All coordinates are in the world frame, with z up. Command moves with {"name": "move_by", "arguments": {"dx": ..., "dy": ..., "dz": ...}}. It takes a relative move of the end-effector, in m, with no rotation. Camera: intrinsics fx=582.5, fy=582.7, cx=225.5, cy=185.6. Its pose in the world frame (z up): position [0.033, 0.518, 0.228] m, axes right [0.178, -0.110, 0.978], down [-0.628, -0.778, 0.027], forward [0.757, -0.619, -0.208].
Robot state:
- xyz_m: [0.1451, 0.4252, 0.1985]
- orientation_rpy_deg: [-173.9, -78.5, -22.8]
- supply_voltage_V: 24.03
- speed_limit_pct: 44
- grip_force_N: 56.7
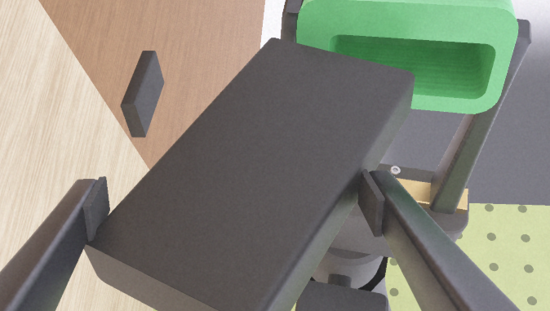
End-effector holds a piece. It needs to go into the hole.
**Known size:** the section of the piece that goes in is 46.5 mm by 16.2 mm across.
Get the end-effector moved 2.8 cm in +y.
{"name": "move_by", "arguments": {"dx": 0.0000, "dy": 0.0280, "dz": 0.0000}}
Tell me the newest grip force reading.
56.7 N
